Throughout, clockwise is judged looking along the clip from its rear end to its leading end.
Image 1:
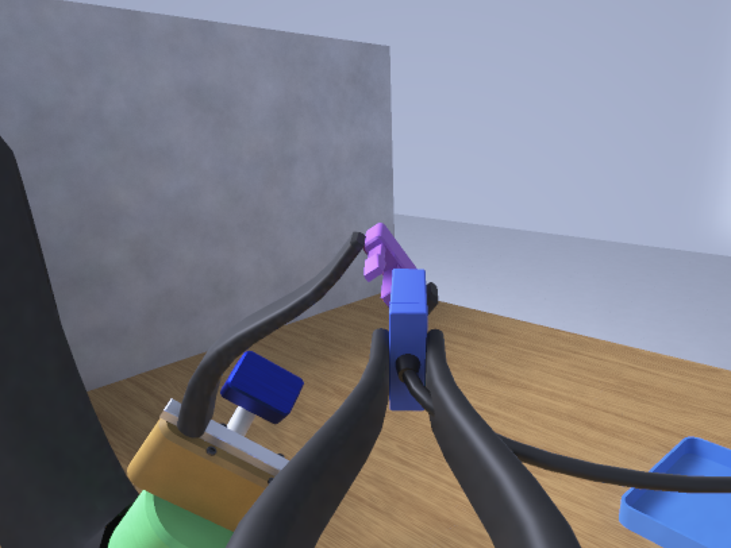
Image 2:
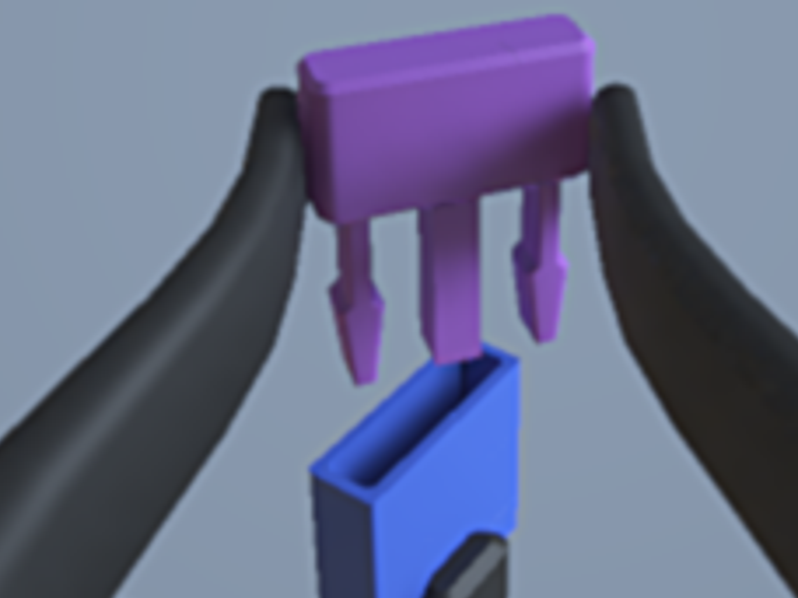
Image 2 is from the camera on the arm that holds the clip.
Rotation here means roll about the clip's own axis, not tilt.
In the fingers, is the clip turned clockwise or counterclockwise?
Counterclockwise
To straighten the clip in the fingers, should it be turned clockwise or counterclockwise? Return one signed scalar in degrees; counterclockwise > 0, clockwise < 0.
-19
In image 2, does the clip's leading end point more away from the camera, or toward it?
Away
